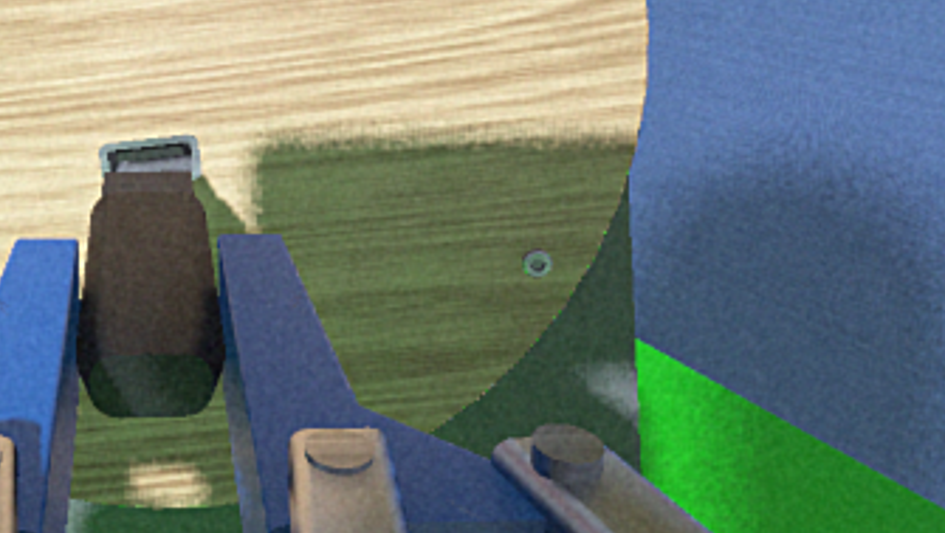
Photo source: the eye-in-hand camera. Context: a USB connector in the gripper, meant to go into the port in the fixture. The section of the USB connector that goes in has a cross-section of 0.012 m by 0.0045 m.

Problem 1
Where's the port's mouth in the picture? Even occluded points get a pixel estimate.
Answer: (150, 161)
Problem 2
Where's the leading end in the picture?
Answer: (147, 186)
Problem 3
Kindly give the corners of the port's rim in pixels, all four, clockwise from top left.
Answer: (106, 151), (190, 141), (194, 172), (111, 181)
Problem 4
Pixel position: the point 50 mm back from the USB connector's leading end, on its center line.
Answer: (150, 377)
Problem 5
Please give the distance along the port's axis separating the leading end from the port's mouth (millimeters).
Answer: 10.0 mm
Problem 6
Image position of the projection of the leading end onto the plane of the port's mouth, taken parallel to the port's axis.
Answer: (150, 161)
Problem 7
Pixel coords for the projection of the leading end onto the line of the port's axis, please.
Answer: (147, 186)
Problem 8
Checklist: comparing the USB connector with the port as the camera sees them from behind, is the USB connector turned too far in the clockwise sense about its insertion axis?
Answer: Yes
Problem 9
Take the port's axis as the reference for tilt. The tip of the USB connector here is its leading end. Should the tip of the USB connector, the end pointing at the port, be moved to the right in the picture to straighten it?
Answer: Yes
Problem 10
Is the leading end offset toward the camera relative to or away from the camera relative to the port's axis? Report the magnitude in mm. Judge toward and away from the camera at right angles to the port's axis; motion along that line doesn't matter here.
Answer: 0.0 mm
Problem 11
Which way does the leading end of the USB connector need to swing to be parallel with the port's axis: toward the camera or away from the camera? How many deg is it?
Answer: Toward, 1°
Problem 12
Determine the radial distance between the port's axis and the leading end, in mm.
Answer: 0.0 mm
